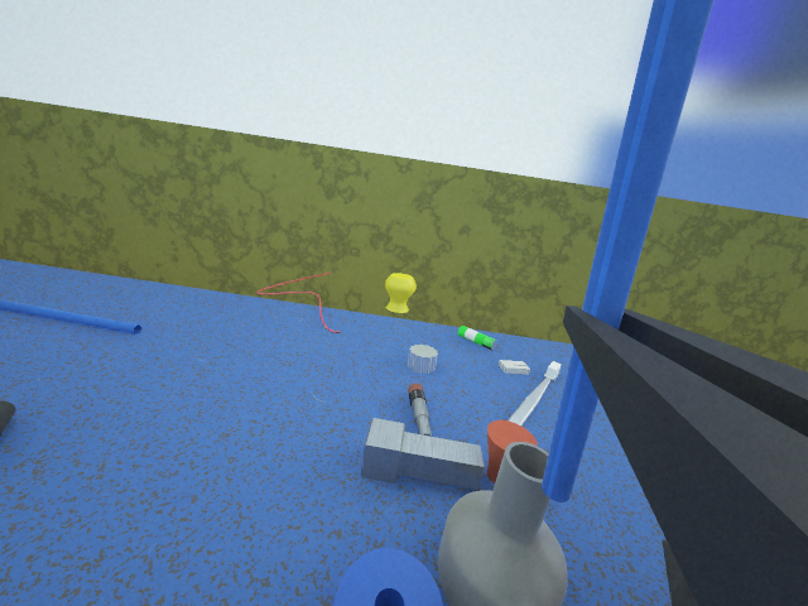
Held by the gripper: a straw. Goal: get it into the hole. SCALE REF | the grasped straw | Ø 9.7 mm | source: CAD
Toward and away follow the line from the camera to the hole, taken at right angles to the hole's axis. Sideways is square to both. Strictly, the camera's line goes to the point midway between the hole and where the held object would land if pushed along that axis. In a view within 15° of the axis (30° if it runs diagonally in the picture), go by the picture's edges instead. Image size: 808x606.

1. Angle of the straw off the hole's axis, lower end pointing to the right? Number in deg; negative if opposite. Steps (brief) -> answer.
Lower end at x=555, y=489
50 mm back along its center line: x=584, y=378
If it were straight, that would be at x=600, y=371
The difference has a component of 13.6 px to the left
At about 3.77 px/mm, that's 13.6 / 3.77 = 3.6 mm
Its top leans asin(3.6 / 50) = 4° that way, so its lower end points to the right
Final answer: 4
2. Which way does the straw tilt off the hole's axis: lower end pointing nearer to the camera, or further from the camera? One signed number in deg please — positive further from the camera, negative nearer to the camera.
10
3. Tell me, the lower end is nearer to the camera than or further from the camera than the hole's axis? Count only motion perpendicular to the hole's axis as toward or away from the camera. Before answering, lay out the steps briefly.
Lower end at x=555, y=489, hole at x=532, y=460
Gap along the axis ≈ 1.0 mm
Pushed straight in, it lands at x=555, y=491
Its miss has a component of 16.1 px nearer to the camera
Scale that way ≈ 1.66 px/mm
Offset = 16.1 / 1.66 = 9.7 mm
Final answer: nearer
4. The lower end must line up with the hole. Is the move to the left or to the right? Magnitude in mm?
10.8 mm left
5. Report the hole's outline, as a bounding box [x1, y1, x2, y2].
[509, 444, 555, 479]
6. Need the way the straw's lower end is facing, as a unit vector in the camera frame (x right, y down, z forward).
[0.01, 0.92, 0.40]
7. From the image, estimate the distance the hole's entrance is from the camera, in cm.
15.6 cm
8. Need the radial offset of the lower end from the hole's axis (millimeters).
14.5
